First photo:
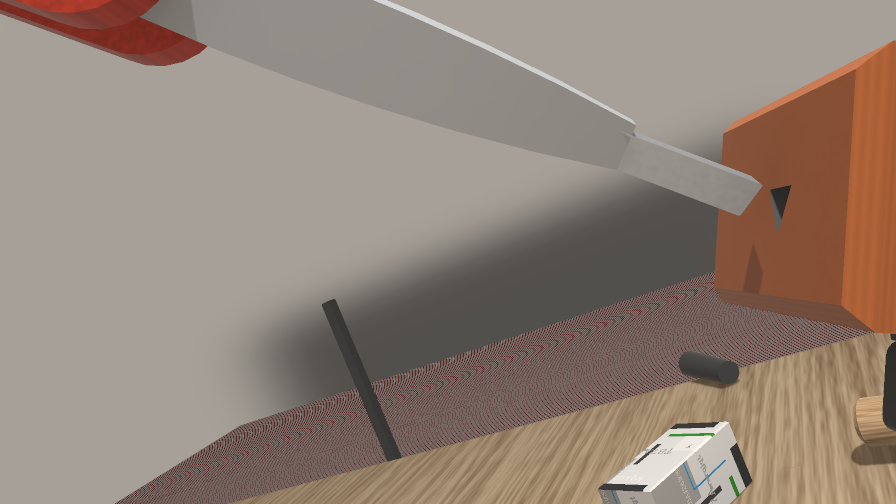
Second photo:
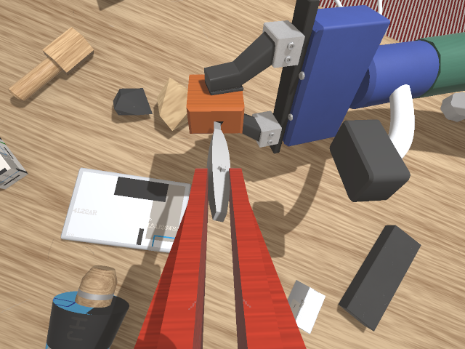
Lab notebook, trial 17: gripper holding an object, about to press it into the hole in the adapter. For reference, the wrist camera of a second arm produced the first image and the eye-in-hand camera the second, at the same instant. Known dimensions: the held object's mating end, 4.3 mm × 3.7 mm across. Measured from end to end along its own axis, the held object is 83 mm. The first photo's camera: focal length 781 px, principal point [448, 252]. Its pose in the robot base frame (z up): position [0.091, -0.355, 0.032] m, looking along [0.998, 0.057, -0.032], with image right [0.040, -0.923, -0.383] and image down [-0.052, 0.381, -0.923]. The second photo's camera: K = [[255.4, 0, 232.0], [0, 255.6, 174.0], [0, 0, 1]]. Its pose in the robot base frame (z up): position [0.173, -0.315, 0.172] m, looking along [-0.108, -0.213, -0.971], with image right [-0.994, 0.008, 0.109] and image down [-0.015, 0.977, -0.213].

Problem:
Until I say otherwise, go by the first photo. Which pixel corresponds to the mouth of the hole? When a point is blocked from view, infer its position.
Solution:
[779, 203]
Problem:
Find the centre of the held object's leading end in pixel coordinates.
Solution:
[751, 192]
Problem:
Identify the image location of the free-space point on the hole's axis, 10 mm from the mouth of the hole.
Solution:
[669, 196]
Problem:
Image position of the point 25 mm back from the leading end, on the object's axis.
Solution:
[504, 99]
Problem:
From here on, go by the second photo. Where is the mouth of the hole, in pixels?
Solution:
[219, 123]
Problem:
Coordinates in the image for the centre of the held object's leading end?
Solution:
[216, 123]
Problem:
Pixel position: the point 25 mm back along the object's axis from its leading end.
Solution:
[217, 142]
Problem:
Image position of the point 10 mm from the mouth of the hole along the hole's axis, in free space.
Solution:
[220, 134]
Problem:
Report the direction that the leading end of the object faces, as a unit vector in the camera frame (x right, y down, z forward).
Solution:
[-0.07, -0.56, 0.82]
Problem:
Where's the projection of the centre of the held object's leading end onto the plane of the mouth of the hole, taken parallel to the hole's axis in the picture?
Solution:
[216, 122]
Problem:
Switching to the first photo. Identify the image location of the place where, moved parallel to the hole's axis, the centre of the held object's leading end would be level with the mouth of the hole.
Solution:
[771, 193]
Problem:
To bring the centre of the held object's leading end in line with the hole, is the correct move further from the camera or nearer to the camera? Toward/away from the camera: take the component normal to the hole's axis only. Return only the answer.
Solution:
nearer
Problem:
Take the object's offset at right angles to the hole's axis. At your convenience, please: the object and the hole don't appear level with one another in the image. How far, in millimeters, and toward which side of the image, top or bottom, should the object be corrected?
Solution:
Toward the bottom, 0.8 mm
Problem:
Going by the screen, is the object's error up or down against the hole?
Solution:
The error is up on the screen.
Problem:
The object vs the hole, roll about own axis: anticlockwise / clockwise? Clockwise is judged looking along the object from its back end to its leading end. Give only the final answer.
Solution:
clockwise
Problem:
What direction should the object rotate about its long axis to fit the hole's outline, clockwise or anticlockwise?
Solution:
anticlockwise
